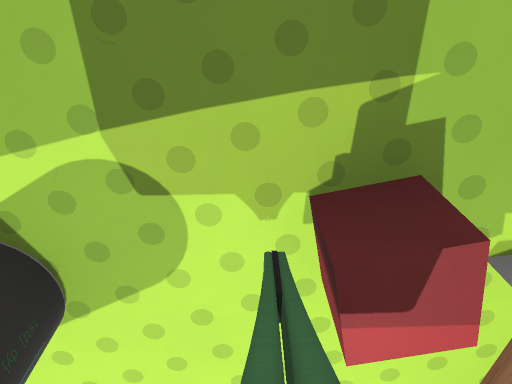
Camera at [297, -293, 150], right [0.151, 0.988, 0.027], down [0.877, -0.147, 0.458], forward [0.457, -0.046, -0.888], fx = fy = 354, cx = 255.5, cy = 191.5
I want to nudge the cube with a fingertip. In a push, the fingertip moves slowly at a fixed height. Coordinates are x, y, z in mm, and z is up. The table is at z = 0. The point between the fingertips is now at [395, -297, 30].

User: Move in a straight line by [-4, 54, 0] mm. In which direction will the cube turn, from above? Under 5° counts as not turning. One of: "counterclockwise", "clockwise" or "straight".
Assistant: clockwise

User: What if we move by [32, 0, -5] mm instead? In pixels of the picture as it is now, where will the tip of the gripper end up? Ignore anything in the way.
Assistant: [281, 311]

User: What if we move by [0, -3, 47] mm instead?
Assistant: [273, 362]
